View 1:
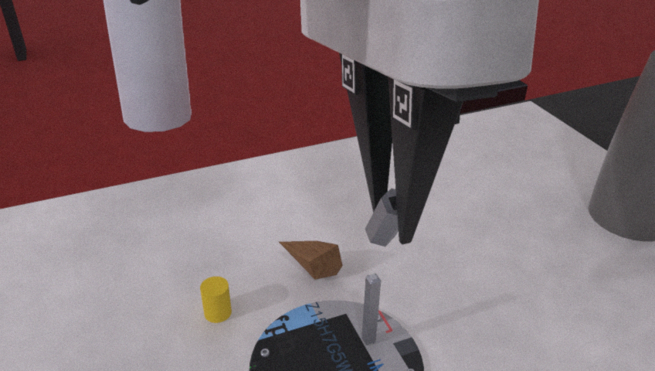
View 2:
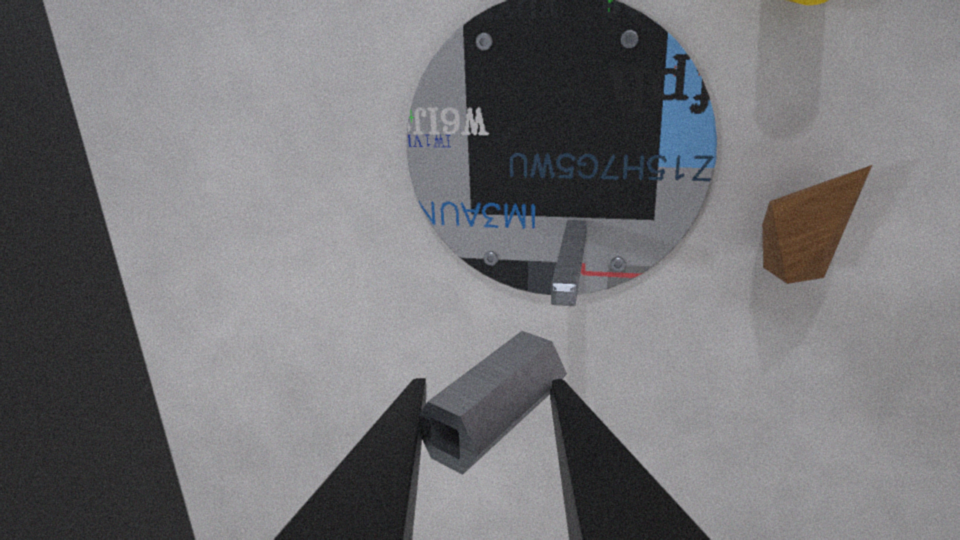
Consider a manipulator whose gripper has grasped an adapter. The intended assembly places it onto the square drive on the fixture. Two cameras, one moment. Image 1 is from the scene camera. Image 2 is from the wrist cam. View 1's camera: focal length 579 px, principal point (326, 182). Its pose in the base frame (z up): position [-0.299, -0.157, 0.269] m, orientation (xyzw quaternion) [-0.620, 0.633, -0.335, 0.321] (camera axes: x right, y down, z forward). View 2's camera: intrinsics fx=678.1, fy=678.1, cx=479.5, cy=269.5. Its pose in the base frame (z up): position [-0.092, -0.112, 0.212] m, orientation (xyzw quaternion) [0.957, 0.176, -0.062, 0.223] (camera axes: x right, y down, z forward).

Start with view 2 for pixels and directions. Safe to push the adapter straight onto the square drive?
Not yet. Swing the adapter's tail end 25 degrees right and 6 degrees toward the camera, pivoting on its leading end. Shift the adapter 2.7 mm right and 0.5 mm toward the camera. Then guide it straight on.
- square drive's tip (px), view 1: (373, 276)
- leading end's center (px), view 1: (379, 233)
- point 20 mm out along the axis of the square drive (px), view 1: (375, 248)
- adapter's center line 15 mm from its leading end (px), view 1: (387, 219)
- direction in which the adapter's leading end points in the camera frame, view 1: [-0.18, 0.51, 0.84]
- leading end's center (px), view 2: (537, 361)
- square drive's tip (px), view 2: (563, 297)
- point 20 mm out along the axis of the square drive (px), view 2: (555, 335)
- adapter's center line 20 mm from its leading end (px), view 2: (481, 407)
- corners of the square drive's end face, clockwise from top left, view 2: (553, 287), (573, 288), (572, 306), (552, 305)
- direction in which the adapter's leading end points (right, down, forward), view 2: [0.60, -0.35, 0.72]
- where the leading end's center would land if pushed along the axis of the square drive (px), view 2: (552, 296)
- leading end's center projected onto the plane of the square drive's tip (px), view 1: (375, 280)

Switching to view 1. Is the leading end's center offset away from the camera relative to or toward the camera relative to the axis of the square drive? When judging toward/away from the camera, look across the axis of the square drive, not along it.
toward

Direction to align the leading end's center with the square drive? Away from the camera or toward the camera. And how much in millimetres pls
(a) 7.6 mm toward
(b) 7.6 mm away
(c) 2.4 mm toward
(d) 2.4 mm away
d
